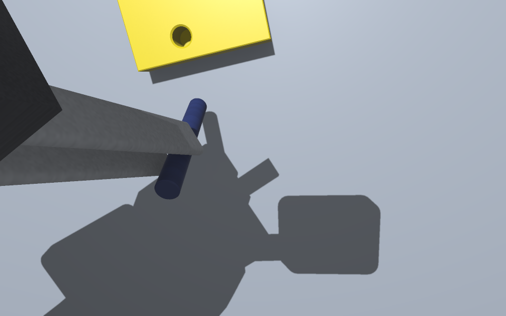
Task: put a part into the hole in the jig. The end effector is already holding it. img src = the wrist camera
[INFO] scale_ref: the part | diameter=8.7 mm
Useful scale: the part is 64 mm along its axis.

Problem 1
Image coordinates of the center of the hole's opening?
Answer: (181, 36)

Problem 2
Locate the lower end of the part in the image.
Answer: (198, 105)

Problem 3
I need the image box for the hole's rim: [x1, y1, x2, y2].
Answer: [171, 26, 190, 46]

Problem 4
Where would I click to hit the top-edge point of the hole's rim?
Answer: (180, 26)

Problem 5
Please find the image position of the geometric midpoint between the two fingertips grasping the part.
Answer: (178, 148)

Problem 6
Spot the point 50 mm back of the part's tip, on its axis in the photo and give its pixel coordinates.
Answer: (176, 165)

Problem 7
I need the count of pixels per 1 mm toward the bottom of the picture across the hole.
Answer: 2.2

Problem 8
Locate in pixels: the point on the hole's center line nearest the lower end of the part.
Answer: (180, 36)

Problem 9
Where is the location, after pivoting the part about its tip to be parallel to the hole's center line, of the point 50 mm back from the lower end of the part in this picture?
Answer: (163, 120)

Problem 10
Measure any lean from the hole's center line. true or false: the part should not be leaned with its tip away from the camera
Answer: true

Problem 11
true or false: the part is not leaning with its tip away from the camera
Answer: false

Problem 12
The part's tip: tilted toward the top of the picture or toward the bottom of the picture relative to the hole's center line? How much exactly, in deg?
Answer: Up, 20.3 degrees

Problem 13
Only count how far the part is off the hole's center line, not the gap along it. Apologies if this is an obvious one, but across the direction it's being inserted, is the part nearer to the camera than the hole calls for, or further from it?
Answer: nearer

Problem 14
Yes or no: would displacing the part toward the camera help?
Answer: No

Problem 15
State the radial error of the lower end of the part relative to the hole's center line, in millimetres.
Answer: 33 mm
